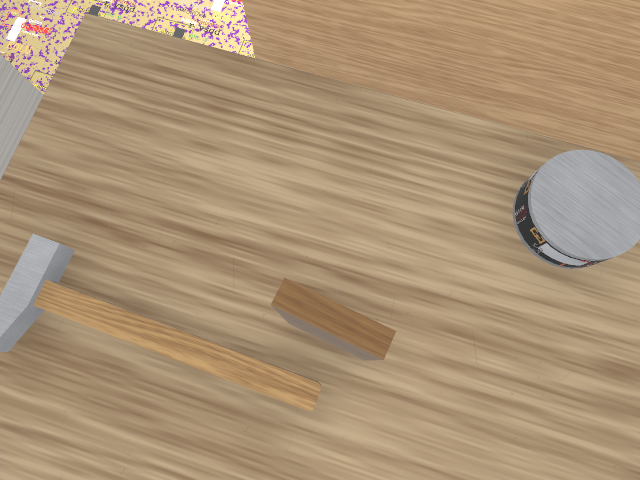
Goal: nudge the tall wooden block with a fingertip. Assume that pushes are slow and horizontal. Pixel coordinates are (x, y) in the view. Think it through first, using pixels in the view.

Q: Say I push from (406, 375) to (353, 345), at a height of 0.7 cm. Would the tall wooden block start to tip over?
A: Center of mass: (331, 326)
The push is 0.7 cm up, and the edge of the base is 3.2 cm past the center of mass.
Tipping takes table friction over about 4.6, and most tables have less.
Answer: No.
